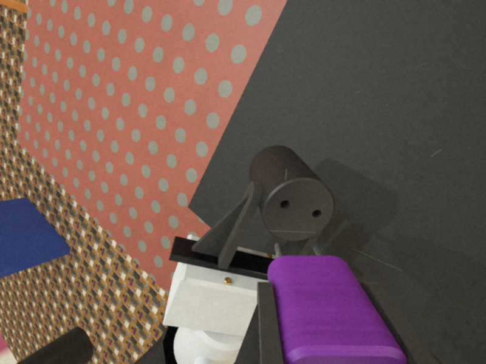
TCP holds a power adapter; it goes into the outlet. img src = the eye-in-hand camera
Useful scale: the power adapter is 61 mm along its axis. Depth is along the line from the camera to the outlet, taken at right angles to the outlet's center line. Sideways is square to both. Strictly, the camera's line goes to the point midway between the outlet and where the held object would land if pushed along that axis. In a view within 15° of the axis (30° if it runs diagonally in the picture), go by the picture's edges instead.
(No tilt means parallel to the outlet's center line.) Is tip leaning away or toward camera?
away
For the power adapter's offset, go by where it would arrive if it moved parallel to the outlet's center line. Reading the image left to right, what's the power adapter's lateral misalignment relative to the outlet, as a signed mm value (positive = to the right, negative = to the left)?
-10.3 mm
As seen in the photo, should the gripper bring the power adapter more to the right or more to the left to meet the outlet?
It should bring it more to the right.
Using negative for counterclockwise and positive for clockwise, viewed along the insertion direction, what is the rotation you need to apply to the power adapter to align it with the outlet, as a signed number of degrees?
+20°
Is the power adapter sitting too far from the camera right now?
Yes
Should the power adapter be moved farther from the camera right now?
No
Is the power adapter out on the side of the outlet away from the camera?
Yes
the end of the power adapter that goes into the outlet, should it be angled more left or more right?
left
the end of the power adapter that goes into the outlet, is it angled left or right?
right
